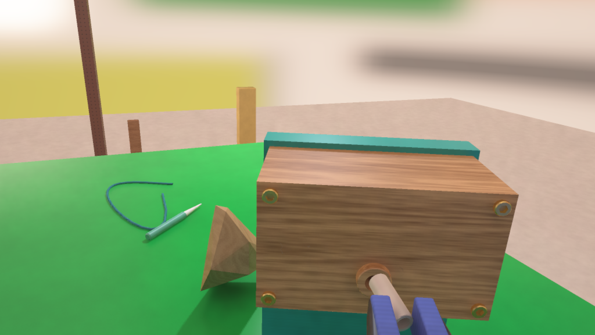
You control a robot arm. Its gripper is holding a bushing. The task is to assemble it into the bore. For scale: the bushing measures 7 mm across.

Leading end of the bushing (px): (378, 281)
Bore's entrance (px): (374, 283)
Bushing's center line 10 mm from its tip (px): (390, 301)
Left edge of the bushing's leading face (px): (369, 285)
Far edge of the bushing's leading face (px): (379, 288)
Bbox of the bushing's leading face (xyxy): [368, 273, 387, 289]
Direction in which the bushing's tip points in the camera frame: [-0.24, -0.43, 0.87]
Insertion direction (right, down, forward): [0.04, -0.33, 0.94]
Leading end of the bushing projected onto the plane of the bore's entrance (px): (371, 253)

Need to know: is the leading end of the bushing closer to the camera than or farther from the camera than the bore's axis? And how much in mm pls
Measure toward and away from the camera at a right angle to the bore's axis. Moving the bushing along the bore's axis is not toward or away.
14.1 mm closer

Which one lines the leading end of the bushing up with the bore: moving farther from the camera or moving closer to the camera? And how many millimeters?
14.1 mm farther

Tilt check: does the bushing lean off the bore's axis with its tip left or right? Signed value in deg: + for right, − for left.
-14

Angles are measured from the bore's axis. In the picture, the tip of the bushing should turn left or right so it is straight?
right

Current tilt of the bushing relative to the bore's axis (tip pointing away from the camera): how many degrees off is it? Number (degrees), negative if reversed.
-11

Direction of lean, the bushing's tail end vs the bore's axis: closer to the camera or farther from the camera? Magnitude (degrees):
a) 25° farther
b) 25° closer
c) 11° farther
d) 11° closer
c
